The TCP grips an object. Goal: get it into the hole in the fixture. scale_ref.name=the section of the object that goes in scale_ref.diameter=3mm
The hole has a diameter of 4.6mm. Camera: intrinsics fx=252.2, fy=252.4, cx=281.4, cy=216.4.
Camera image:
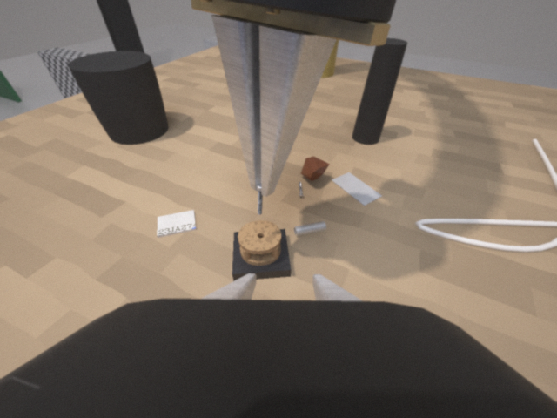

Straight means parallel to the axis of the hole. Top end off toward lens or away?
away

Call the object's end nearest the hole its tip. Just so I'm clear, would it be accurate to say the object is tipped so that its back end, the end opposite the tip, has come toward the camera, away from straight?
No

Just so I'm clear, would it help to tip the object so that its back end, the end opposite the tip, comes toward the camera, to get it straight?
Yes

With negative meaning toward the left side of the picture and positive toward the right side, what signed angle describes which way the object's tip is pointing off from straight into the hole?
-4°
